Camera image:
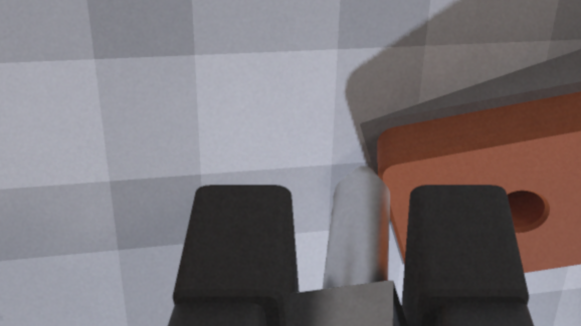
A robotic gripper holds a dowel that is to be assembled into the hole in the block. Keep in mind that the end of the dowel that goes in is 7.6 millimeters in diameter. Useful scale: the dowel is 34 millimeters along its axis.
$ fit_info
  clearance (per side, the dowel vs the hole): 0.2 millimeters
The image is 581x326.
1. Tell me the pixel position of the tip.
(363, 173)
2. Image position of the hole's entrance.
(520, 211)
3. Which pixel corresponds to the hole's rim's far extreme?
(521, 229)
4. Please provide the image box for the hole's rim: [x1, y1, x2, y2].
[495, 193, 545, 229]
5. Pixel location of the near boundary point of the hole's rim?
(519, 193)
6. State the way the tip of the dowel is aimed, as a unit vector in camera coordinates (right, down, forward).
[0.06, -0.54, 0.84]
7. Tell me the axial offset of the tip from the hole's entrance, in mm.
9.5 mm
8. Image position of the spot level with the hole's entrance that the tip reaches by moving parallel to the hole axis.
(364, 133)
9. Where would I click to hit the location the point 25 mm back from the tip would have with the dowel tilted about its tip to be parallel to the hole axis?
(361, 318)
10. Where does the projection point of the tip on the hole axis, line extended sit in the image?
(531, 255)
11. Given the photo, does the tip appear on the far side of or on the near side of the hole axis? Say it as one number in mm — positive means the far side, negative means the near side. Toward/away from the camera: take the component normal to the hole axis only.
-19.3
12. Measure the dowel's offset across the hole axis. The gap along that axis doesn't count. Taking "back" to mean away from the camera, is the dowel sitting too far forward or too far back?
too far forward
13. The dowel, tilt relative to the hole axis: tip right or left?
right
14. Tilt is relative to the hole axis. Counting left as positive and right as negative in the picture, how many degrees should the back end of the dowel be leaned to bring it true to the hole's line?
-2.2°
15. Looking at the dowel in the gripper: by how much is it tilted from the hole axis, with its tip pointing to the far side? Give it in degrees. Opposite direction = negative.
-0.3
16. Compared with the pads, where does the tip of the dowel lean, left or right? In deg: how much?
right, 3.6°
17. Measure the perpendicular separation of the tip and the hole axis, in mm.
29.5 mm
